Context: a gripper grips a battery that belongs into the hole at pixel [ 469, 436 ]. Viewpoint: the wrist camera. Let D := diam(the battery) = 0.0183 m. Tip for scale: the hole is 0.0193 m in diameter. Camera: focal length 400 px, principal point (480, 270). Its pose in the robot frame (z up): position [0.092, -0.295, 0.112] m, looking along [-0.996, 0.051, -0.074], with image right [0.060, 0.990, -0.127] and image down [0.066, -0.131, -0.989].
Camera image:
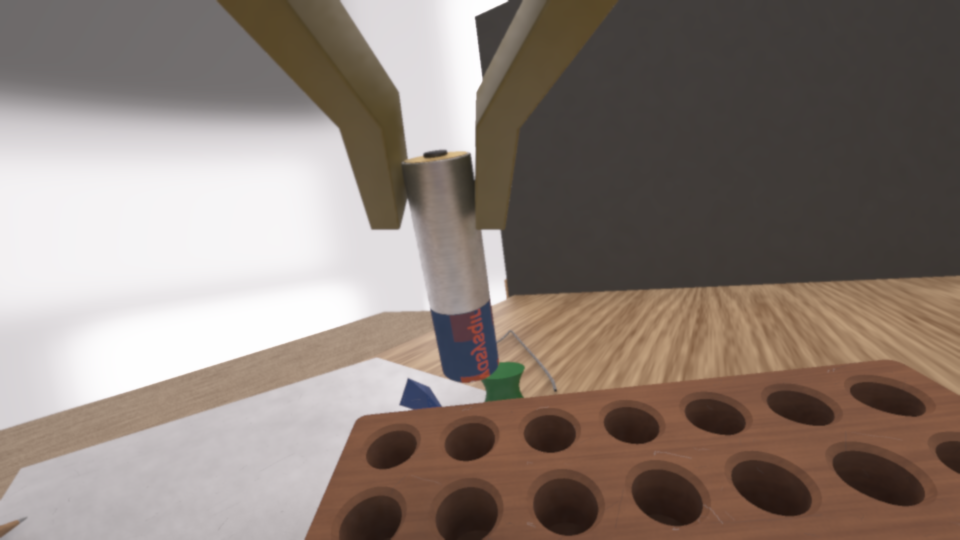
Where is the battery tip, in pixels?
(470, 365)
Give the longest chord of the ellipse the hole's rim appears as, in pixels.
52 px
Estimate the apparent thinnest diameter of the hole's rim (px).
37 px
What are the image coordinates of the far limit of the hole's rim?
(466, 419)
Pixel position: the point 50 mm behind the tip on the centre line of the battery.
(445, 213)
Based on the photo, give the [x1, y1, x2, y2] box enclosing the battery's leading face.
[442, 348, 499, 383]
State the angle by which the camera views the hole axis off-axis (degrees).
48.1°
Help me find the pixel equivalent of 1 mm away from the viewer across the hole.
1.9
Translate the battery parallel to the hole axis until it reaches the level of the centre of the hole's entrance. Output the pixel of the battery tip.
(485, 456)
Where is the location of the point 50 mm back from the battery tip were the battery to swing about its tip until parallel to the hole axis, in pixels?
(445, 211)
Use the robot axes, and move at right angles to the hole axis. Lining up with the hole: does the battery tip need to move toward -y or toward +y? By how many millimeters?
-y, 5.2 mm
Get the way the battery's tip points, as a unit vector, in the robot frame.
[-0.31, 0.03, -0.95]
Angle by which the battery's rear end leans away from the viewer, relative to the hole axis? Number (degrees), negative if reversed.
-2.3
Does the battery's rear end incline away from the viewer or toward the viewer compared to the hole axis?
toward
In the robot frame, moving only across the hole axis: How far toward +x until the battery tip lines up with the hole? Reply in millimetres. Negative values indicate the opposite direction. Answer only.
-10.3
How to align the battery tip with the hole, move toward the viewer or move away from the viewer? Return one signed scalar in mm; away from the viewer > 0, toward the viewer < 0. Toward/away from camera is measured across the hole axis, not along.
10.9
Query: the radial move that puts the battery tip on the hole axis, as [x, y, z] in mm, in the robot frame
[-10.3, -5.2, 2.7]
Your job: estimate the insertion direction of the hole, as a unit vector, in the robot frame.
[-0.27, 0.03, -0.96]
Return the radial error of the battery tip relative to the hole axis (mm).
11.9 mm
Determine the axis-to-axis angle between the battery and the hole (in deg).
2.3°
